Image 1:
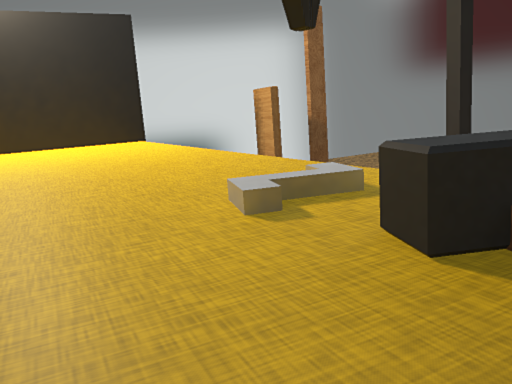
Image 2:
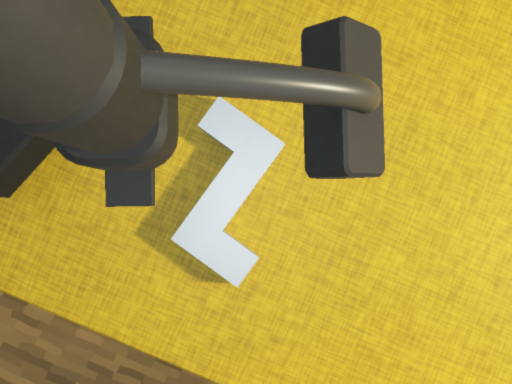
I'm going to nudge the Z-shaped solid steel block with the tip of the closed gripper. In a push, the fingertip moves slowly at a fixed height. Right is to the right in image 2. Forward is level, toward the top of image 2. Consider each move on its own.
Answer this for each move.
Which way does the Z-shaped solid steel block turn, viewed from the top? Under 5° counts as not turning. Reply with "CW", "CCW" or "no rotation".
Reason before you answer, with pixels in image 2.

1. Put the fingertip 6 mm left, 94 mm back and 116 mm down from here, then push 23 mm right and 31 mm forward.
Center of mass: [228, 191]
Path: [173, 264] to [201, 226]
The line of the push goes through the center of mass.
That leaves almost no lever to turn it.
Answer: no rotation

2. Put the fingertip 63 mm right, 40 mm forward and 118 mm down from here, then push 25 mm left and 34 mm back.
Center of mass: [228, 191]
Path: [258, 100] to [228, 141]
Looking along the push, its line passes 24 mm right of the center of mass.
Pushing on the right turns it counterclockwise.
Answer: CCW

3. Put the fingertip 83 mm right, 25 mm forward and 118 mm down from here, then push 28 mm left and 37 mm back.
Center of mass: [228, 191]
Path: [283, 118] to [249, 163]
The line of the push goes through the center of mass.
That leaves almost no lever to turn it.
Answer: no rotation

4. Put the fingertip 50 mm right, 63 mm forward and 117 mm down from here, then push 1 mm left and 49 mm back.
Center of mass: [228, 191]
Path: [243, 71] to [242, 131]
Looking along the push, its line passes 10 mm left of the center of mass.
The fingertip meets that side 35° from head-on, so it slides along it, and the force ends up near the center of mass.
Answer: no rotation
